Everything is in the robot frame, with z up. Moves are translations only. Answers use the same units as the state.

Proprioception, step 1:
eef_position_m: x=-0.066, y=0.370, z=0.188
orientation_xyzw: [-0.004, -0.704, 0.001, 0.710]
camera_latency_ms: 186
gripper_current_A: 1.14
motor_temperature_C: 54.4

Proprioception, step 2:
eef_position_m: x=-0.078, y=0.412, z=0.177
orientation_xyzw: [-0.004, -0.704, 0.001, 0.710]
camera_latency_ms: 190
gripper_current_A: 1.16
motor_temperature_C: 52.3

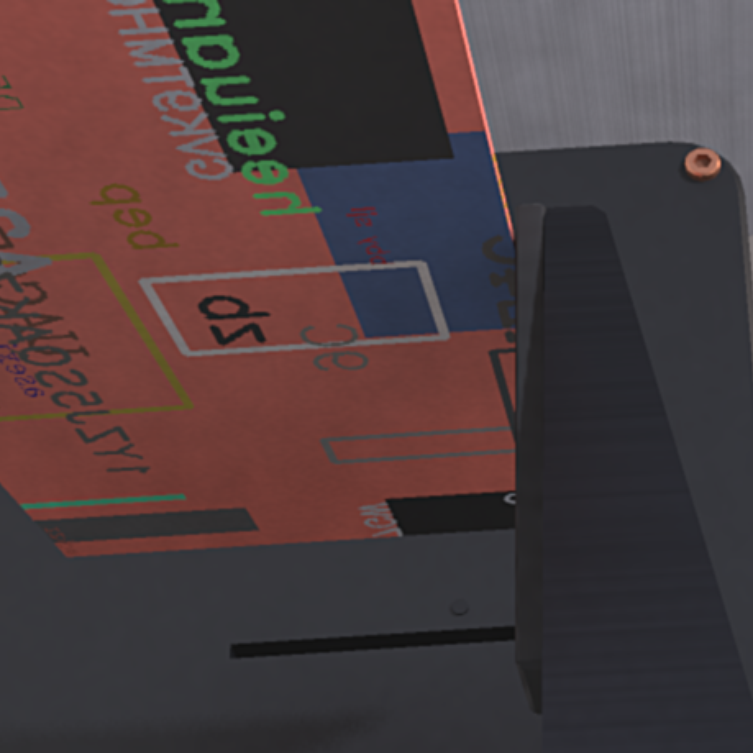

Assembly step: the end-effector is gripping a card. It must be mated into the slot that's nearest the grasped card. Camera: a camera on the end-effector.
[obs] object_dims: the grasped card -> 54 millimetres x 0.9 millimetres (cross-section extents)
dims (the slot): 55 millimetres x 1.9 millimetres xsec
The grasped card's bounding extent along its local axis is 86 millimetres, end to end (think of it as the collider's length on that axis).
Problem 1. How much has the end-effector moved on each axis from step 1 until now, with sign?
x=-0.012, y=0.042, z=-0.011
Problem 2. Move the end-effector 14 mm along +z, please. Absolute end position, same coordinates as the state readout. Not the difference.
x=-0.078, y=0.412, z=0.191
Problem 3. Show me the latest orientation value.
[-0.004, -0.704, 0.001, 0.710]
